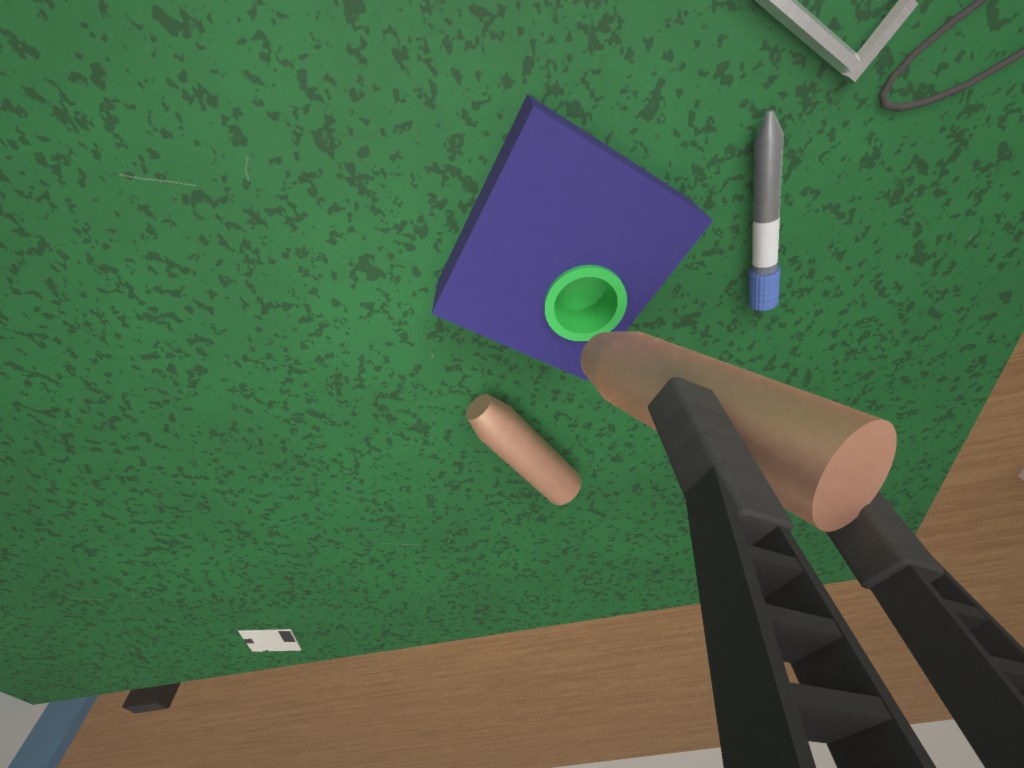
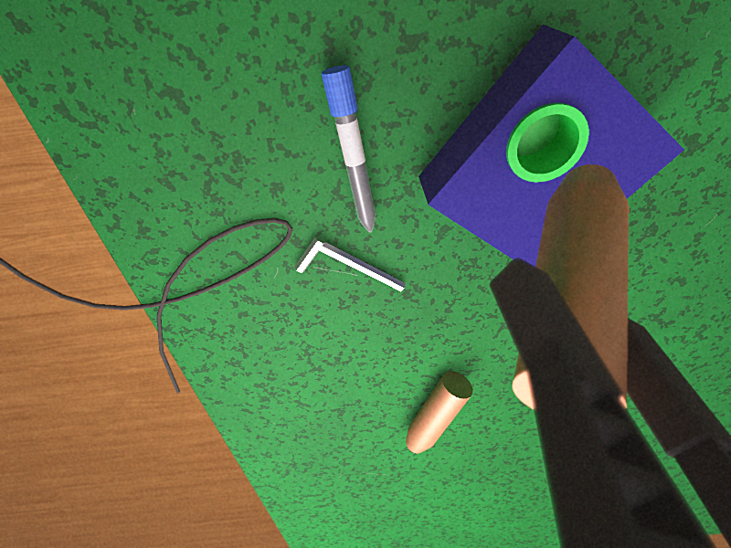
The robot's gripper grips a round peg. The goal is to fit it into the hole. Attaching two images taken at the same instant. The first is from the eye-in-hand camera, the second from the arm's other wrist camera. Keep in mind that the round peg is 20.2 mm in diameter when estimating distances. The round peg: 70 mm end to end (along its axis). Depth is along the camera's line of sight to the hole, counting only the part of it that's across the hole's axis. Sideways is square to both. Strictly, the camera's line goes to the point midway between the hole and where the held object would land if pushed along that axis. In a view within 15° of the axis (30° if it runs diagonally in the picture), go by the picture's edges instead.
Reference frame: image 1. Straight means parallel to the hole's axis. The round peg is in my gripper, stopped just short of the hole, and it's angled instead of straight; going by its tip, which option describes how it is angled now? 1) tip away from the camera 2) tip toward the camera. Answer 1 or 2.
1
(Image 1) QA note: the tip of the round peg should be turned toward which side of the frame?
Right
